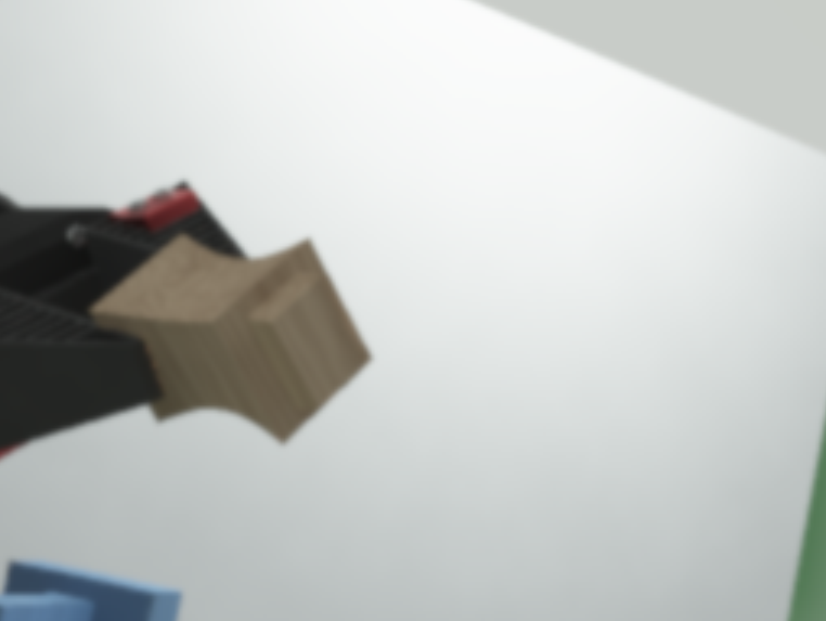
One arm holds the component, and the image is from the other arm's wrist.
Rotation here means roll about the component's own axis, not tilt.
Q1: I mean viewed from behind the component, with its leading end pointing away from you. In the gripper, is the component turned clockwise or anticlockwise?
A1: clockwise
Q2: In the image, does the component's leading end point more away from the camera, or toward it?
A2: toward
